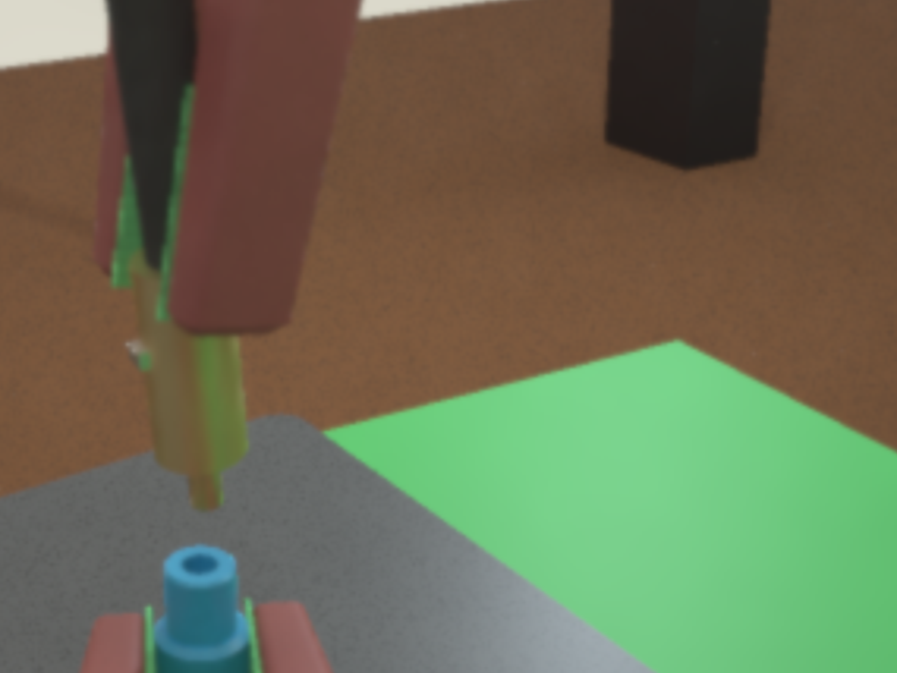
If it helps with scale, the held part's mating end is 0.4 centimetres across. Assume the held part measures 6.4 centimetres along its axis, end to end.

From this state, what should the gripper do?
Tilt the held part's back end 4.0° right and 5.3° away from the camera, pivoting on its tip. Move the held part 1 mm left and 1 mm away from the camera. Then slide it straight in.
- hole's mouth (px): (199, 564)
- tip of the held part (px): (207, 502)
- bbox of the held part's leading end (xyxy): [190, 492, 223, 512]
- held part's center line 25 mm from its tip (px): (186, 317)
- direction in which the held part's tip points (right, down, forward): [0.10, 0.91, 0.40]
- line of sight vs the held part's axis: 54.8°
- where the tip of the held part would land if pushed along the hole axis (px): (209, 568)
